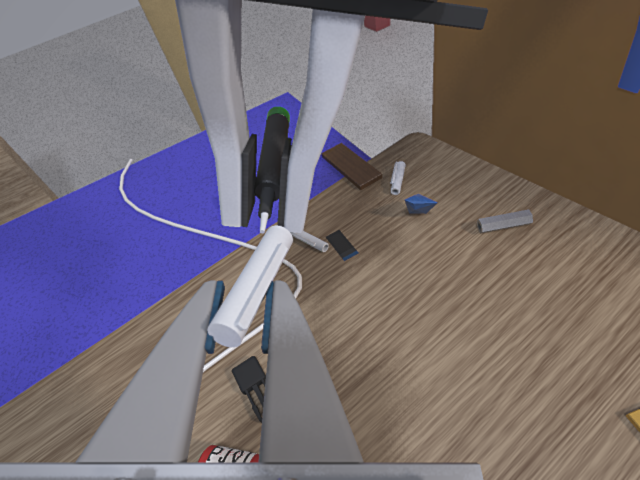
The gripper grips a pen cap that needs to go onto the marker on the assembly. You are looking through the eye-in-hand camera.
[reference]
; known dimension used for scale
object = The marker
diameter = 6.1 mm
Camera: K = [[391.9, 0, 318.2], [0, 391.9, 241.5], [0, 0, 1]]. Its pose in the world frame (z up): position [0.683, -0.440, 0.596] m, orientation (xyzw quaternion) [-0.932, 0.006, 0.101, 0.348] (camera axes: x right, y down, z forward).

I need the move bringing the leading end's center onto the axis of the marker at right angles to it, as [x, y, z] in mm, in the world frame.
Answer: [-7.7, -0.6, -1.1]
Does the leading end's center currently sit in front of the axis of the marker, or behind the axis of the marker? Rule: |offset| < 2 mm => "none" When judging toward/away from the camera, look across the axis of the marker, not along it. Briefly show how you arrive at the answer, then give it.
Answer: Leading end at (279, 236), marker at (262, 231)
Gap along the axis ≈ 5.1 mm
Pushed straight on, it lands at (280, 227)
Its miss has a component of 7.0 px toward the viewer
Scale that way ≈ 1.84 px/mm
Offset = 7.0 / 1.84 = 3.8 mm
Answer: in front
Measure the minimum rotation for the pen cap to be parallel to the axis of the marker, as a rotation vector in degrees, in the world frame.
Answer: [9, 1, 14]
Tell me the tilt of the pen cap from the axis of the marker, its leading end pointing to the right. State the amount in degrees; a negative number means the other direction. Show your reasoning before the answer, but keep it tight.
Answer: Leading end at (279, 236)
30 mm back along its center line: (248, 293)
If it were straight, that would be at (273, 302)
The difference has a component of 26.3 px to the left
At about 3.14 px/mm, that's 26.3 / 3.14 = 8.4 mm
Its rear end leans asin(8.4 / 30) = 16° that way, so its leading end points to the right
Answer: 16
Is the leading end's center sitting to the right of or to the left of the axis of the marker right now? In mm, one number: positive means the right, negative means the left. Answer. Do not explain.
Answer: 6.9
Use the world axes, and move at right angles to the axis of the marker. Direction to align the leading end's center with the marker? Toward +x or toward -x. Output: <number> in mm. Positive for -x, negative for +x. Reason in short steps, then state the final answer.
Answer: Move to the right ≈ -6.9 mm, along [0.93, 0.05, -0.36]
Move away from the viewer ≈ 3.8 mm, along [-0.35, -0.07, -0.93]
x: -6.9 × 0.93 + 3.8 × -0.35 = -7.7 mm
Answer: 7.7
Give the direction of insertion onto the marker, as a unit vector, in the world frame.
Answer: [-0.07, 1.00, -0.05]
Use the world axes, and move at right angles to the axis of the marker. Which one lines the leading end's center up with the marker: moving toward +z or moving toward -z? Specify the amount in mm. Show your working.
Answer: Move to the right ≈ -6.9 mm, along [0.93, 0.05, -0.36]
Move away from the viewer ≈ 3.8 mm, along [-0.35, -0.07, -0.93]
z: -6.9 × -0.36 + 3.8 × -0.93 = -1.0 mm
Answer: -z, 1.0 mm
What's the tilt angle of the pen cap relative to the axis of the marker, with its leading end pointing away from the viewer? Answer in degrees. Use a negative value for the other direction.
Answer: 4
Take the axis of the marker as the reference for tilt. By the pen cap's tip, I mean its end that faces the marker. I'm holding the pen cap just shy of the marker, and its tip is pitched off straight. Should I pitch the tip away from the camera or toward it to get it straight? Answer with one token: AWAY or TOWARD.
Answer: TOWARD
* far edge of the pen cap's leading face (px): (278, 246)
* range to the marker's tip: 15.4 cm
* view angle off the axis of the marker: 45°
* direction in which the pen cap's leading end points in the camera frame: [0.26, -0.61, 0.74]
